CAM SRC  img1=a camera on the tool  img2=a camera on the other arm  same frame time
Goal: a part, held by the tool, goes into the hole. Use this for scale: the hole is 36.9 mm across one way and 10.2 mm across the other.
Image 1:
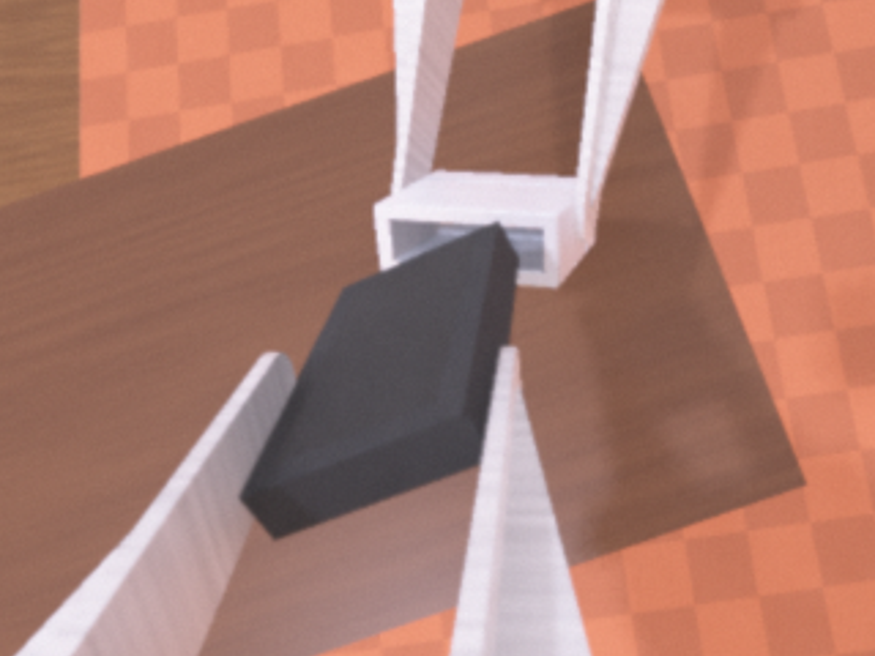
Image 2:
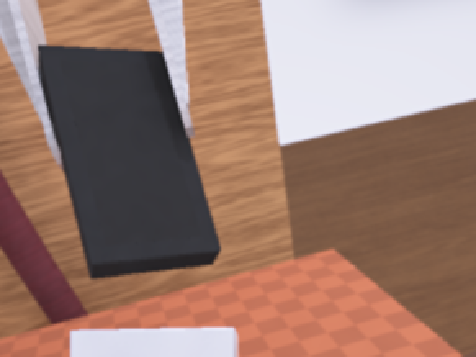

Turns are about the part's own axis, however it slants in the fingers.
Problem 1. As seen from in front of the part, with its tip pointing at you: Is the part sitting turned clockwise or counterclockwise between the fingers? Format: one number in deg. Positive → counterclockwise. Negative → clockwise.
-23
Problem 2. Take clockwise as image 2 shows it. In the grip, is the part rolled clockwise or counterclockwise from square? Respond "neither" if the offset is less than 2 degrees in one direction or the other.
clockwise
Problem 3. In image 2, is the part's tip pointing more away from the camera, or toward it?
toward
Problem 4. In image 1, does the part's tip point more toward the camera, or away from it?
away
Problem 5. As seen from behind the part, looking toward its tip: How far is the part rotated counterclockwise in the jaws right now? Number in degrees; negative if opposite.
23
